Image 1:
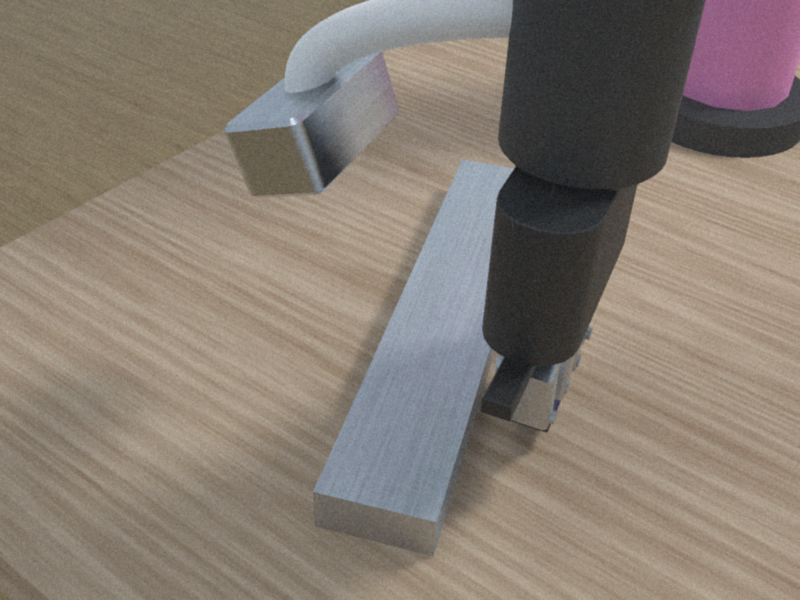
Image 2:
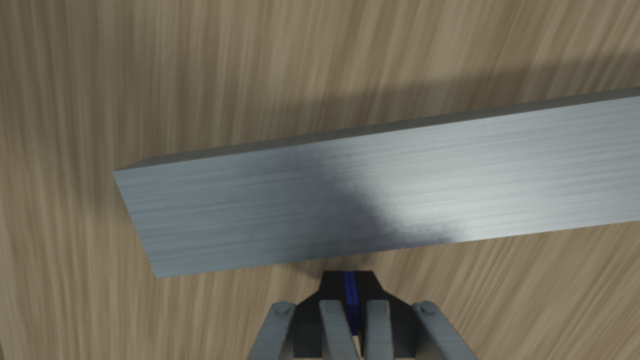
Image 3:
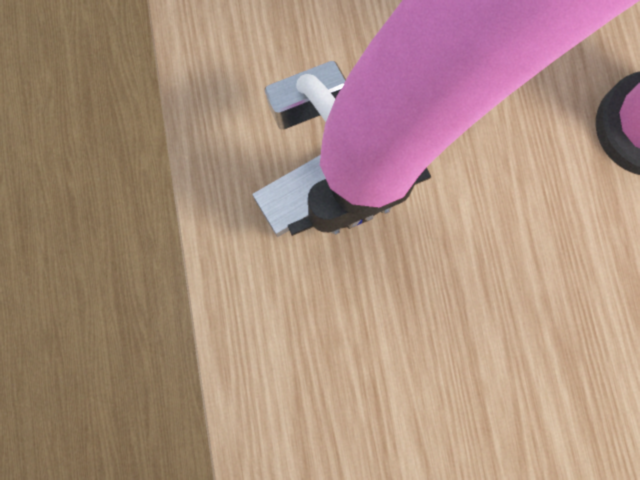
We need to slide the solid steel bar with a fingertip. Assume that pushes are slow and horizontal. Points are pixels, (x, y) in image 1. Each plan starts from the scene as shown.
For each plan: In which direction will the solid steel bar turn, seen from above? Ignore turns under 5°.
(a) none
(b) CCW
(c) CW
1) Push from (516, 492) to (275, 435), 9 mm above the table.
c
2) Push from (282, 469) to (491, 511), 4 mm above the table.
b
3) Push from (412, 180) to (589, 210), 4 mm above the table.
c
